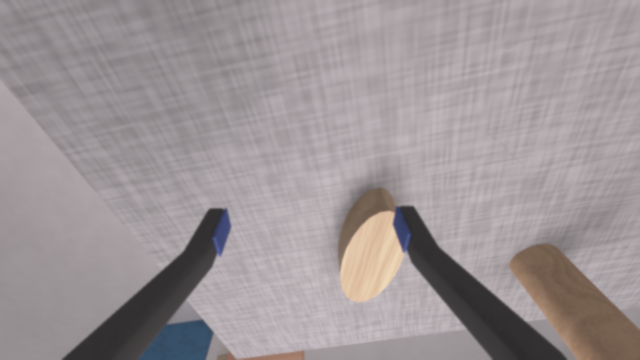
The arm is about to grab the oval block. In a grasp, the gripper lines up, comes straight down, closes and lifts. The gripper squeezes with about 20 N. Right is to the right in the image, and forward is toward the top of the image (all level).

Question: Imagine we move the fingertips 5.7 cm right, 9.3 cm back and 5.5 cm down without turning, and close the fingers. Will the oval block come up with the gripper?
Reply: Yes
